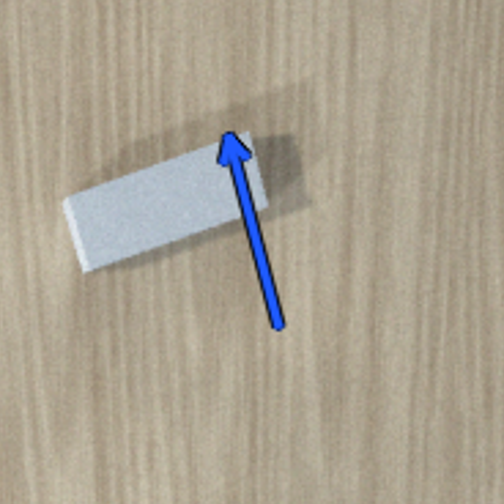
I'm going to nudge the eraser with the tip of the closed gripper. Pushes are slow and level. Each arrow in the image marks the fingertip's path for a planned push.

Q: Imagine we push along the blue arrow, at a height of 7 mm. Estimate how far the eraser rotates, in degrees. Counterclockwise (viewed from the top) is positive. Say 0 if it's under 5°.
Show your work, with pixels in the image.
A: The push goes from (278, 325) to (229, 137).
In the image, it goes mostly up.
The center of mass is at (163, 204).
The push's line passes right of the center of mass.
Pushing up, right of the center of mass, turns it counterclockwise.
Answer: 44
